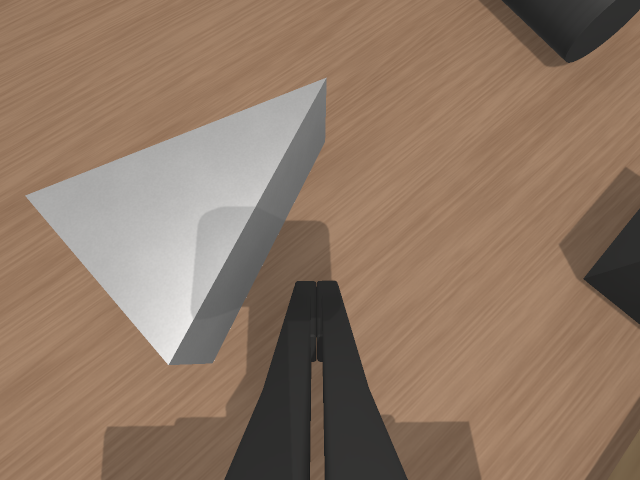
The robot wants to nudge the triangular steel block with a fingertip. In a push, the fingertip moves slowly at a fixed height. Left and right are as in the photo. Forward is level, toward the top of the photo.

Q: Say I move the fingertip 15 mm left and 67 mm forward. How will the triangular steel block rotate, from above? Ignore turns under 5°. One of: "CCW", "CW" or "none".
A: CCW

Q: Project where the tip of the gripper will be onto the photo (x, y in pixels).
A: (285, 150)
